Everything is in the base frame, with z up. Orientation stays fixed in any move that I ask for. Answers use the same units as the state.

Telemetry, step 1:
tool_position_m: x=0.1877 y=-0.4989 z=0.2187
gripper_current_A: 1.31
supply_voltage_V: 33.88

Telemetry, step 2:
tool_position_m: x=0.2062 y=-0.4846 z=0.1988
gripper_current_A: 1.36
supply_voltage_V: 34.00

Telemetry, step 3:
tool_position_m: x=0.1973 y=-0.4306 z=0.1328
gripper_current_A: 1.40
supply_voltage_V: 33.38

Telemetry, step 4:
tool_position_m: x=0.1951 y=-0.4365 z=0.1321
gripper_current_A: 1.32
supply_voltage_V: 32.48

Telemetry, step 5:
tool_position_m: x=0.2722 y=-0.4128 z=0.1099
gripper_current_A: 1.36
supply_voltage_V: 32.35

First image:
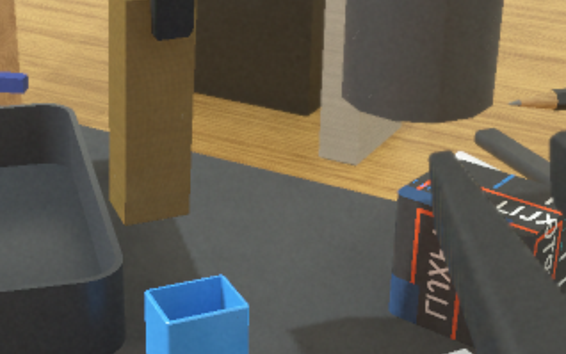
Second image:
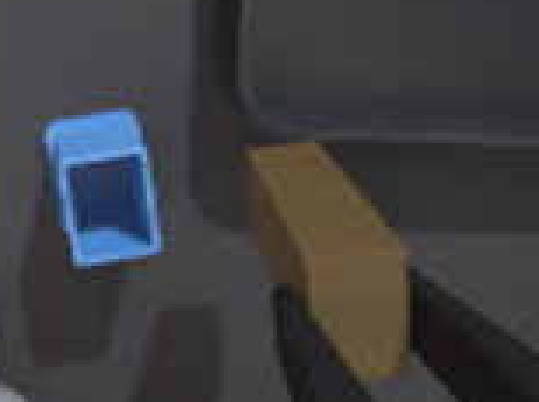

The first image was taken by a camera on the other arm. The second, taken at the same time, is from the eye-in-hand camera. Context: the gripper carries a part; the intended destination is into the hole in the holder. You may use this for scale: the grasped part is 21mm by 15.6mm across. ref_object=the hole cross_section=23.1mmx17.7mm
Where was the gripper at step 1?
x=0.1877 y=-0.4989 z=0.2187
